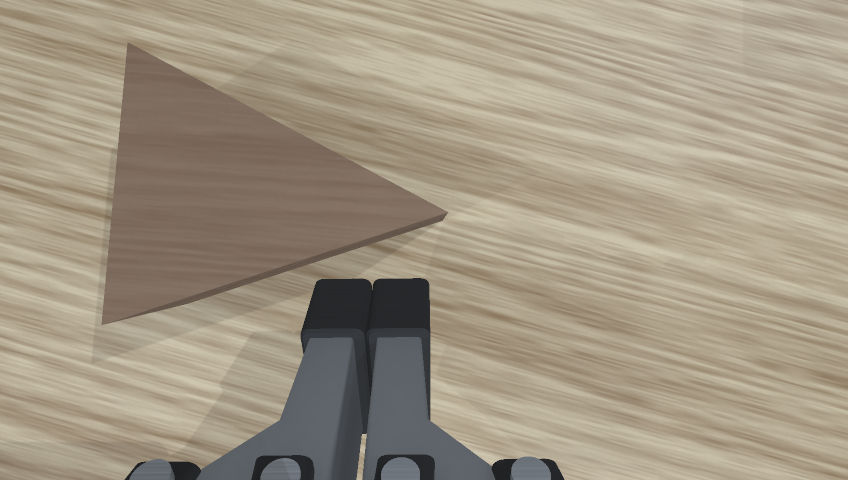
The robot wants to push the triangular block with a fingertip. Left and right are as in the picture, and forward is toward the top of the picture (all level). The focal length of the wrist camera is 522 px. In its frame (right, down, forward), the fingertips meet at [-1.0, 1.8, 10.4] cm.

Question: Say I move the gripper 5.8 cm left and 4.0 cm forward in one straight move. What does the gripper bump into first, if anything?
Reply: The triangular block
